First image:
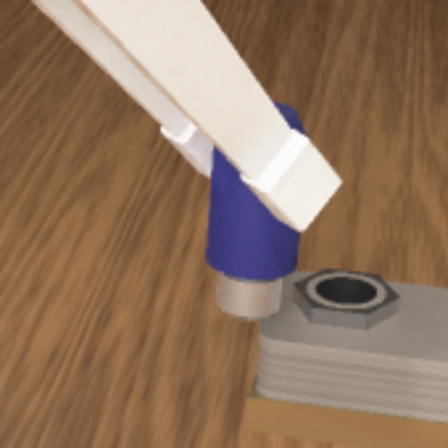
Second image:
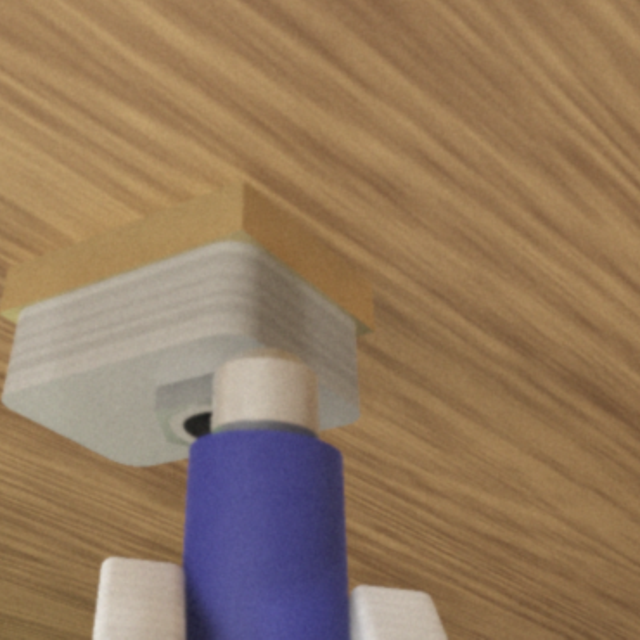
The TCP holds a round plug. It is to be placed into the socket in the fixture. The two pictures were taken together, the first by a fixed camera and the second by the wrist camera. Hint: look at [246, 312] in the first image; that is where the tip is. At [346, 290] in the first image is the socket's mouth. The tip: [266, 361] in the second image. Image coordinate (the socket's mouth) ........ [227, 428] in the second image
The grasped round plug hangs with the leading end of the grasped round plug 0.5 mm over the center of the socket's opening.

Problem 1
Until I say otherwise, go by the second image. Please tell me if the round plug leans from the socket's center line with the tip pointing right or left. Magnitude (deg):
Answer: 0°
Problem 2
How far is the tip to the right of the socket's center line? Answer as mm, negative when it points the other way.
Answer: 6
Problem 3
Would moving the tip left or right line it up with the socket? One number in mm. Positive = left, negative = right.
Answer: 6
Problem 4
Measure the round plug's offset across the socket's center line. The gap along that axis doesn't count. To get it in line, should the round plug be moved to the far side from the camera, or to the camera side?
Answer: To the far side from the camera, 31 mm.
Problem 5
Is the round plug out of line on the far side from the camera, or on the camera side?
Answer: On the camera side, 31 mm.
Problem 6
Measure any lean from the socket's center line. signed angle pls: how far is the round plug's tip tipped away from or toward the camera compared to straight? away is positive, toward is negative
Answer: -3°
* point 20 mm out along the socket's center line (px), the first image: [353, 219]
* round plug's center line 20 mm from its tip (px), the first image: [253, 238]
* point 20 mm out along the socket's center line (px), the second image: [223, 550]
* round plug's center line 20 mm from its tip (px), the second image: [265, 498]
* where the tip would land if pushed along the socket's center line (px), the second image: [266, 358]
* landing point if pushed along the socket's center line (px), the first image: [246, 314]
